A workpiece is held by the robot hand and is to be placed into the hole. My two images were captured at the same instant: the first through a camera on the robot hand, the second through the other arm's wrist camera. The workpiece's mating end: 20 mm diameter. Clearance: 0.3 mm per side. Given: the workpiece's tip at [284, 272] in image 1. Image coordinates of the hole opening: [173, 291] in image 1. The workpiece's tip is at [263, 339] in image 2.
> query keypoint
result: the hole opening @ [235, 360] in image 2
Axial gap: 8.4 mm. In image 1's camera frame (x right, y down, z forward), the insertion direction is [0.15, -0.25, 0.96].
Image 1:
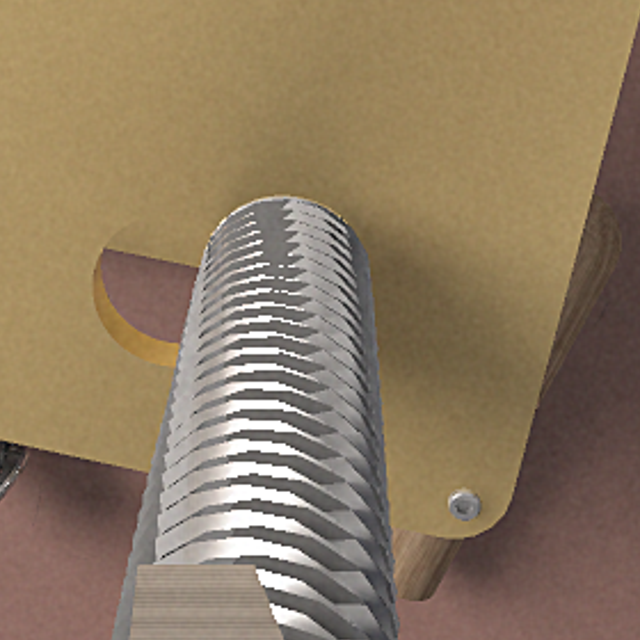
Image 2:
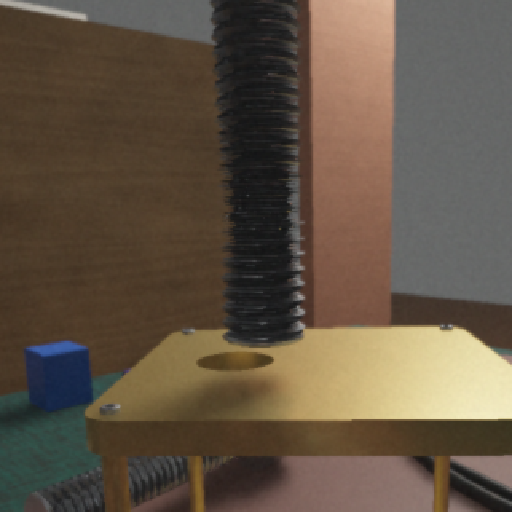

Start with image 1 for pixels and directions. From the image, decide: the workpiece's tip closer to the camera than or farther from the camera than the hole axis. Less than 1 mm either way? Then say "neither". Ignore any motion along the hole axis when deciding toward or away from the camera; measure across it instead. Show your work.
Image 1: tip at [284, 272], hole at [173, 291]
Image 2: tip at [263, 339], hole at [235, 360]
Let g be the gap along the axis, d the offset away from image 1's camera, and s the offset to the right in image 1
s ≈ 12.7 mm
In image 1 it looks -5.7 mm out along the axis: 0.39 g + 0.92 d - 0.08 s = -5.7
In image 2 it looks 4.9 mm out along the axis: 0.97 g + 0.03 d - 0.24 s = 4.9
Solving: g = 8.5 mm, d = -8.7 mm
So: Closer
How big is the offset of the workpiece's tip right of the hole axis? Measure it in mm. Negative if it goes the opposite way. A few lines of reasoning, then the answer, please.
Tip at [284, 272], hole at [173, 291]
Gap along the axis ≈ 8.4 mm
Pushed straight in, it lands at [286, 247]
Its miss has a component of 103.4 px right
Scale that way ≈ 8.15 px/mm
Offset = 103.4 / 8.15 = 12.7 mm
So: 12.7
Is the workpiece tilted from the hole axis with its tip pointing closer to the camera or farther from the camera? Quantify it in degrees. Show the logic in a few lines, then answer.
If it were straight, the workpiece would be seen about 21° from end-on
It's seen about 21° from end-on
Its rear end leans 21 - 21 = 0°
So: 0 degrees
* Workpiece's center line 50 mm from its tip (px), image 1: [267, 490]
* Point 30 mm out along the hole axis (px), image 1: [142, 399]
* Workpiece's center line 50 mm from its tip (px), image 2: [258, 119]
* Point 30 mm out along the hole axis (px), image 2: [230, 245]
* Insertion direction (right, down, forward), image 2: [0.02, 0.98, 0.19]
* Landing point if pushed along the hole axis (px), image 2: [264, 373]
